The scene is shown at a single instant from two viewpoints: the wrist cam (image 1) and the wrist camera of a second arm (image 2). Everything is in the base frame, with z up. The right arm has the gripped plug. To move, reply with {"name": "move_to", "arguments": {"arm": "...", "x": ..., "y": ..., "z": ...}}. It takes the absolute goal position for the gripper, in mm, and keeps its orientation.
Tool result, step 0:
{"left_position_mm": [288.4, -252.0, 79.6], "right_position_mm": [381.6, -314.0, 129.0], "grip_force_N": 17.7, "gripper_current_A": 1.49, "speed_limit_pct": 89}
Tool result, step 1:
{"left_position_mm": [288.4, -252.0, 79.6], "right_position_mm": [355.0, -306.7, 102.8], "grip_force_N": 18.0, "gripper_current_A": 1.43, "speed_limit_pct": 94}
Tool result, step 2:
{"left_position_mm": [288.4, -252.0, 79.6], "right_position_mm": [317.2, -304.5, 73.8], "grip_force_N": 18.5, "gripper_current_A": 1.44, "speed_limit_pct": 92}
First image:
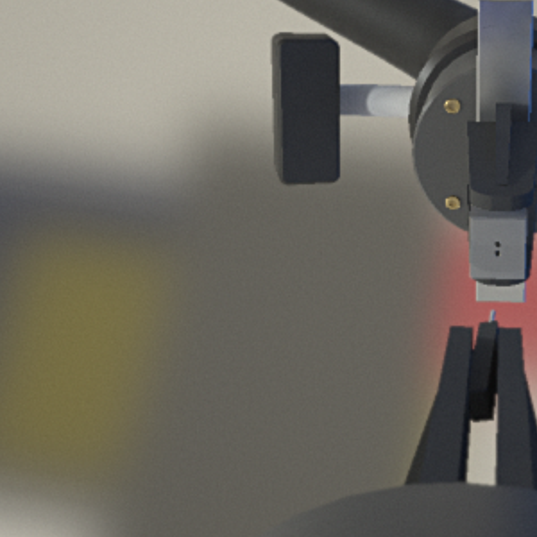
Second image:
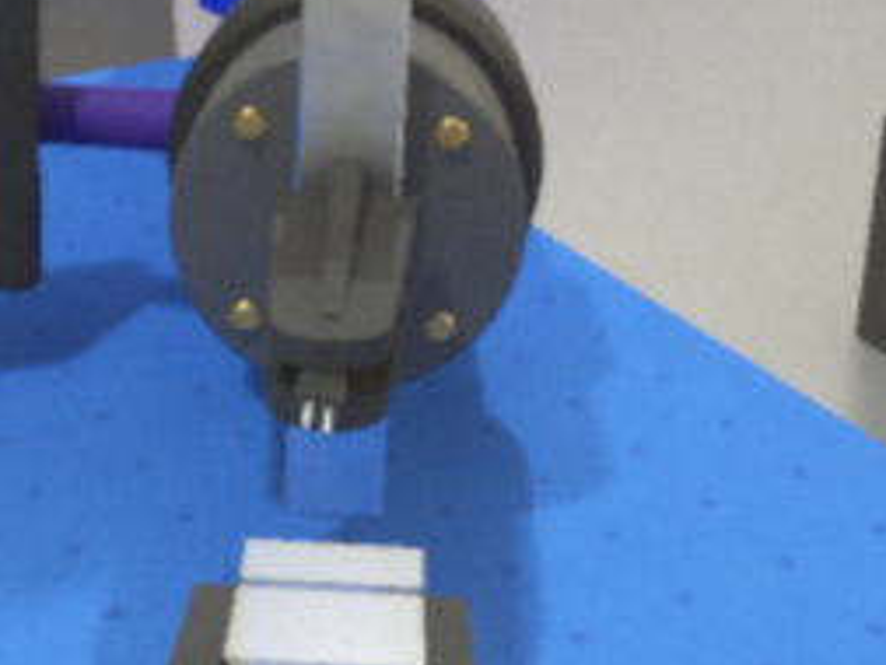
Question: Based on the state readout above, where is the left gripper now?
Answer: [288.4, -252.0, 79.6]
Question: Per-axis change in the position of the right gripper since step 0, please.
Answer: [-64.4, 9.5, -55.2]
